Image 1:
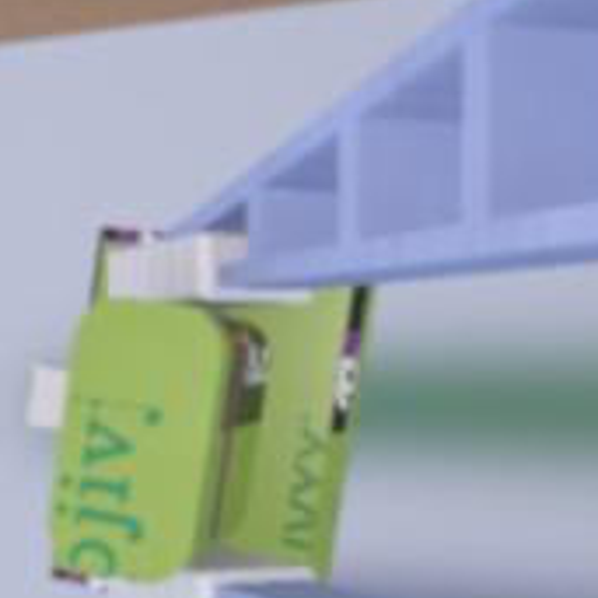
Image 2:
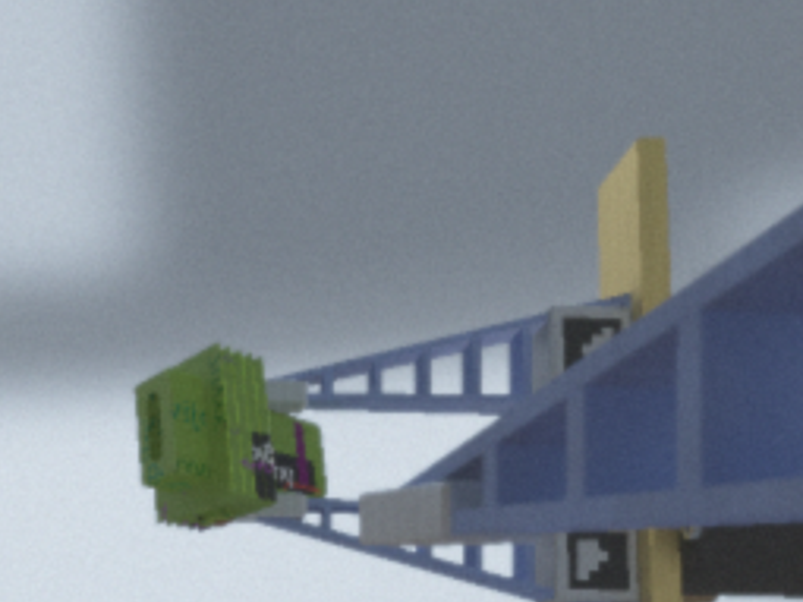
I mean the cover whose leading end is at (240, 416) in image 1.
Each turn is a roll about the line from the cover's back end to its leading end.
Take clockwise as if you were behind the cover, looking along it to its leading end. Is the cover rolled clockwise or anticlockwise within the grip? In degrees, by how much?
9° clockwise
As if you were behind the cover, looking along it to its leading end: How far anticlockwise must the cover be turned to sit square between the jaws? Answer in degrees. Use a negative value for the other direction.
9
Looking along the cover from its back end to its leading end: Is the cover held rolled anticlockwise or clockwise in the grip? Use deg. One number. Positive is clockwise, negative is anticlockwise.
9
